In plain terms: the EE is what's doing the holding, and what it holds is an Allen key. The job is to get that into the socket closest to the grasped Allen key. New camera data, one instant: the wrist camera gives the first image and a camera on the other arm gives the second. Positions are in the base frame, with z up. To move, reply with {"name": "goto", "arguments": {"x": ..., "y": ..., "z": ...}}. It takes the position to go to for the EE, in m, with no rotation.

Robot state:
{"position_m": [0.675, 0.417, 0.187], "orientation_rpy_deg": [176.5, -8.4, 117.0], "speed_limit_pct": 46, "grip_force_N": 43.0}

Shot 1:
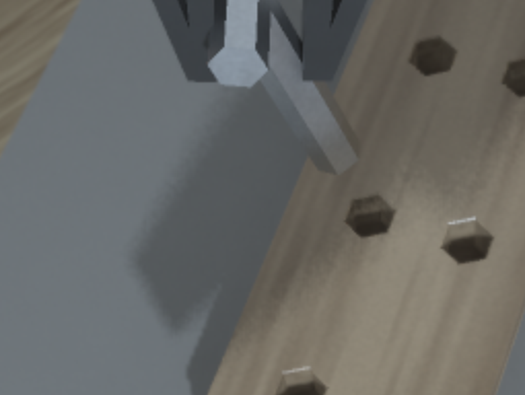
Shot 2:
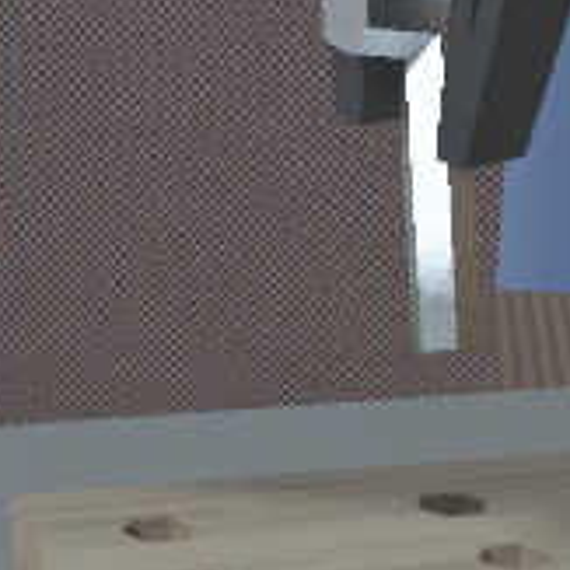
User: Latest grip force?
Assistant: 43.0 N

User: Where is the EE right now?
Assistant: [0.675, 0.417, 0.187]

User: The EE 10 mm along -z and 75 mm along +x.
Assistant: {"name": "goto", "arguments": {"x": 0.750, "y": 0.417, "z": 0.177}}

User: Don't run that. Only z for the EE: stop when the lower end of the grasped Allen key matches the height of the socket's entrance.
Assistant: {"name": "goto", "arguments": {"x": 0.675, "y": 0.417, "z": 0.173}}
